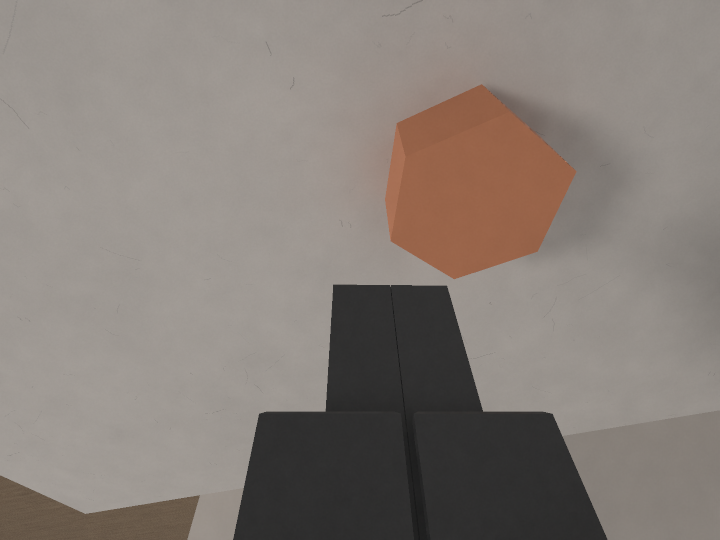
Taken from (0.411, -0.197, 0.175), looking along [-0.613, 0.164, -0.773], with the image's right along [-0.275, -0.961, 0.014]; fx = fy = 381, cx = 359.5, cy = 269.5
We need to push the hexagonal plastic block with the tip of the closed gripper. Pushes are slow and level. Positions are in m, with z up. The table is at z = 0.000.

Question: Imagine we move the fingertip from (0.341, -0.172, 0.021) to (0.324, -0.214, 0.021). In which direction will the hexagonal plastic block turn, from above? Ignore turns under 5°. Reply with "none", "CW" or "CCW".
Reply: none
